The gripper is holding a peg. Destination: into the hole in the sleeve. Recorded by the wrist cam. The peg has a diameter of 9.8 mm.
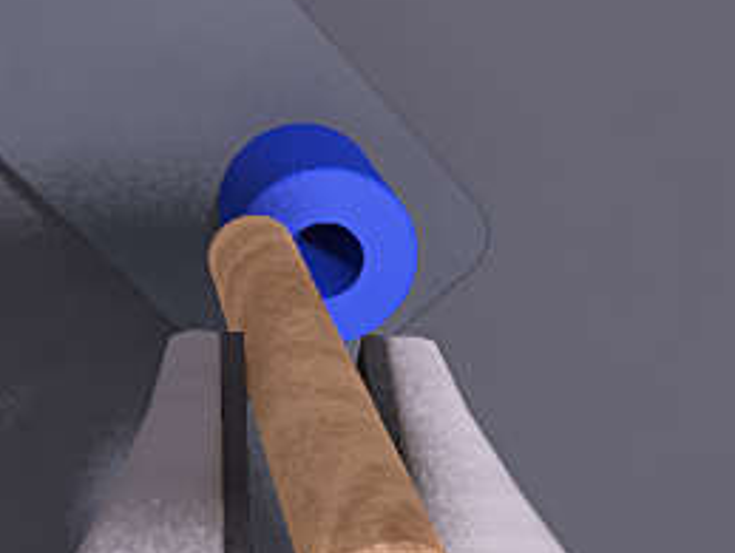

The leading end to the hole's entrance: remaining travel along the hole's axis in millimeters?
10.8 mm
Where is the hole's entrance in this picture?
(323, 260)
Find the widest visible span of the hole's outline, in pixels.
82 px
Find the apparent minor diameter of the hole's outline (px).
75 px
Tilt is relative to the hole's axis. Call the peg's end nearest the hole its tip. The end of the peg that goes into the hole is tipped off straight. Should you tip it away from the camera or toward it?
away
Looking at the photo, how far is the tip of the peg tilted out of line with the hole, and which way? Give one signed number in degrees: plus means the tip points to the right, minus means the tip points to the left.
-3°
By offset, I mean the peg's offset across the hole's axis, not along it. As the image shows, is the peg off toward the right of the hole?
No
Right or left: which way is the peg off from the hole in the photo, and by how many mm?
Left, 7.8 mm
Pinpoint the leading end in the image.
(250, 253)
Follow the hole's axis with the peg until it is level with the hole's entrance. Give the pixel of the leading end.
(243, 223)
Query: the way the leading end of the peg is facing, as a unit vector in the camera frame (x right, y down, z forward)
[-0.10, -0.42, 0.90]
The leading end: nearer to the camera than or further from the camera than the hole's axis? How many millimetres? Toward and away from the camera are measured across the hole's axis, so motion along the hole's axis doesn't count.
nearer, 7.9 mm
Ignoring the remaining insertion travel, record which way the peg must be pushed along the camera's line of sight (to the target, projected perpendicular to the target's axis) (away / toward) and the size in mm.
Away, 7.9 mm
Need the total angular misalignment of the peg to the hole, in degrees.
7 deg
